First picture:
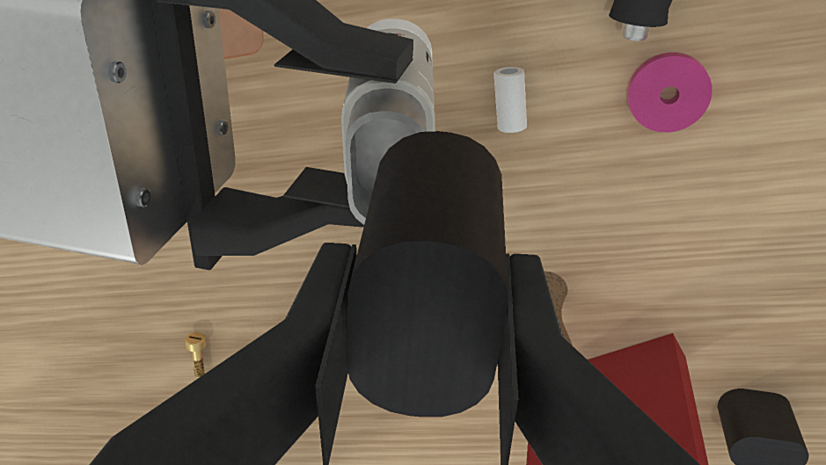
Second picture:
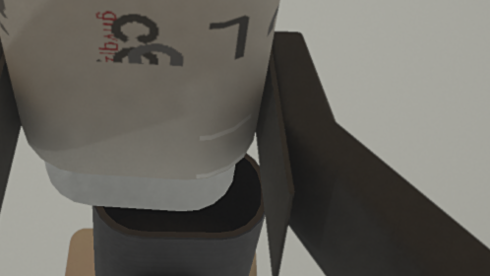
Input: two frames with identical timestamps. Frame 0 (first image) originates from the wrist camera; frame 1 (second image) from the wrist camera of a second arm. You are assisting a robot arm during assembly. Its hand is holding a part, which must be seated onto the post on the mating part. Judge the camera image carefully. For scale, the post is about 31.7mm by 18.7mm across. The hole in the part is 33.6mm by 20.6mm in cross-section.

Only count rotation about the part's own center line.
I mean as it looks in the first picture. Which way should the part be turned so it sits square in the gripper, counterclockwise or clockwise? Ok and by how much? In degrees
Counterclockwise, 3°
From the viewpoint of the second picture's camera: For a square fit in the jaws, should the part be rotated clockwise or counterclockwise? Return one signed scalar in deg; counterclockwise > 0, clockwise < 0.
-3
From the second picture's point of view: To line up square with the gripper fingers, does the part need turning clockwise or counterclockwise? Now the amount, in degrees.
Clockwise, 3°
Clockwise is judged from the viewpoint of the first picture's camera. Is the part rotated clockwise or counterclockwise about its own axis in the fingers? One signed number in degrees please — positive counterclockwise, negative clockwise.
-3
